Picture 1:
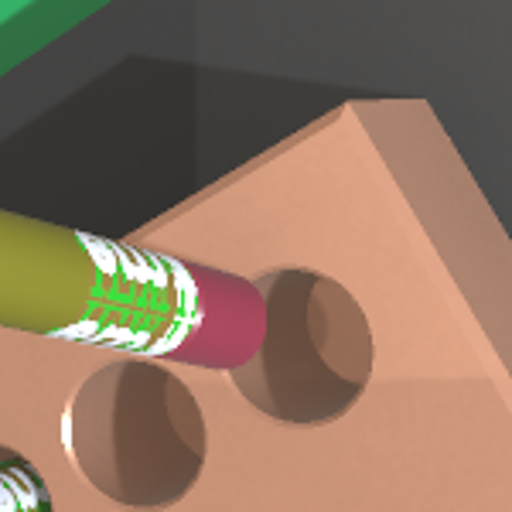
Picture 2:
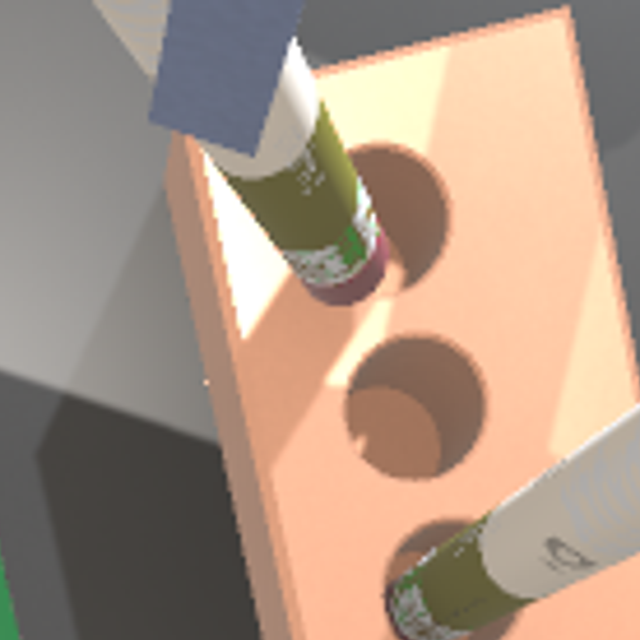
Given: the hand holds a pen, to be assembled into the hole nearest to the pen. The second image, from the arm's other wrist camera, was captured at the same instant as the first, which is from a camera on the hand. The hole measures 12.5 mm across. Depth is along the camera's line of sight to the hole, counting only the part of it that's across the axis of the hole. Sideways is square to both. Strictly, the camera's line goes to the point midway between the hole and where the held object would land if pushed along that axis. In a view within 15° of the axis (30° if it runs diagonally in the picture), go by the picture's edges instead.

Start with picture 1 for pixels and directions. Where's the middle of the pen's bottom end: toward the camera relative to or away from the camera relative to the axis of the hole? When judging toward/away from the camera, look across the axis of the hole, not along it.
Away
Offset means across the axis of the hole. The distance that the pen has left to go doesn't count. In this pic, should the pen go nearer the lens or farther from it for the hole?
Nearer
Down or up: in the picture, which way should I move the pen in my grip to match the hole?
down
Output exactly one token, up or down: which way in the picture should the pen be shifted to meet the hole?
down
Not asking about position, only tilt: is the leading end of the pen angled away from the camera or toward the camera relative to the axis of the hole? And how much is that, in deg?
Toward, 4.1°
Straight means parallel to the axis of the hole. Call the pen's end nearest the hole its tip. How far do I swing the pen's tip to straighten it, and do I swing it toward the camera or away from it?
4.1°, away from the camera
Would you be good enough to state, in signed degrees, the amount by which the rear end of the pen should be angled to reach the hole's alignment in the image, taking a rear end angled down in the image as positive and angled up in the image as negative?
+14.6°
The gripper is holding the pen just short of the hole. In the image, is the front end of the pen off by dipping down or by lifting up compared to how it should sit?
down
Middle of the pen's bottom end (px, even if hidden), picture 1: [229, 322]
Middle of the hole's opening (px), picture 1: [292, 346]
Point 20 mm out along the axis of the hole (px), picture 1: [197, 378]
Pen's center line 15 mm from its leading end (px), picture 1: [130, 299]
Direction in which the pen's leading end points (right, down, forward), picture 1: [0.65, 0.21, 0.73]
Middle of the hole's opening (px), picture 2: [377, 221]
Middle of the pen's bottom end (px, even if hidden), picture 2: [344, 260]
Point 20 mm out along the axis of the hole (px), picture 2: [418, 146]
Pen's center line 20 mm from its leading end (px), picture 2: [316, 214]
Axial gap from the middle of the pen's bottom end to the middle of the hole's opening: 1.9 mm
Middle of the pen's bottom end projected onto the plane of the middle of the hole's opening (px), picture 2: [341, 266]
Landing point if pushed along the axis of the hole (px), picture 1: [238, 320]
